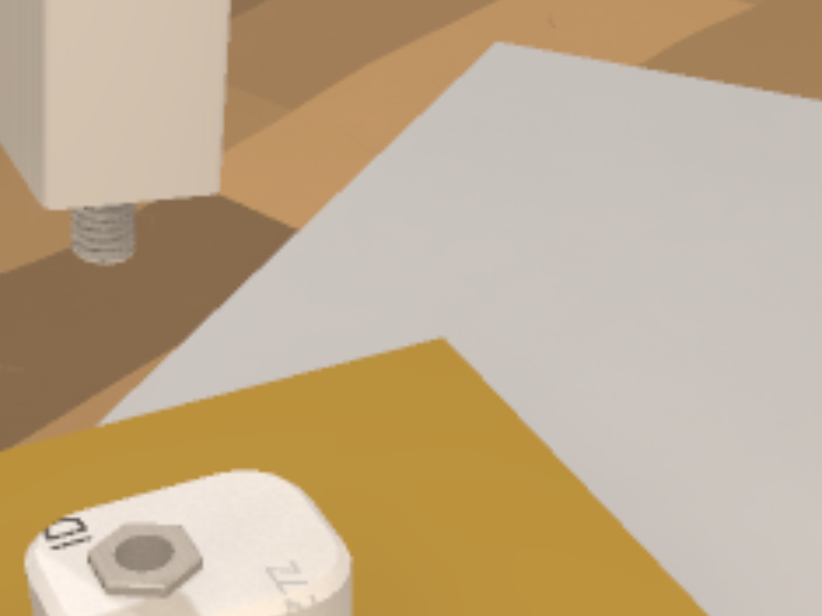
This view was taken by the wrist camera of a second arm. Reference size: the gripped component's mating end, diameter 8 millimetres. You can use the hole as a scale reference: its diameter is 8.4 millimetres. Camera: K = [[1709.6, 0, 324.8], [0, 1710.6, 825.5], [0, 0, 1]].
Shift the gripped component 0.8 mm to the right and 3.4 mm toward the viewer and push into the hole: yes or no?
No. Swing the gripped component's upper end 8° to the left, pivoting on its tip. Then make that move, and slide it straight in.

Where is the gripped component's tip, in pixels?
(102, 249)

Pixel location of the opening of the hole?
(144, 553)

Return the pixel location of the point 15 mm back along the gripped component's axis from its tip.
(105, 129)

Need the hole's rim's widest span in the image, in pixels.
60

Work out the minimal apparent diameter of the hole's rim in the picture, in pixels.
36

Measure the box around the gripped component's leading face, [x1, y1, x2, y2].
[71, 233, 133, 264]

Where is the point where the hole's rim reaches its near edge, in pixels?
(146, 571)

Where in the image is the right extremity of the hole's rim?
(174, 549)

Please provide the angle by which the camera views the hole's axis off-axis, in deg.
53

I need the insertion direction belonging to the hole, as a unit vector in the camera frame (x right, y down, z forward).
[0.02, 0.69, 0.72]

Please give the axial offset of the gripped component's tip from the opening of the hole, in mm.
44.0

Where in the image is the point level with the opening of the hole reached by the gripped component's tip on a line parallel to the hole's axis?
(137, 539)

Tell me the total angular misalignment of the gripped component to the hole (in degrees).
8
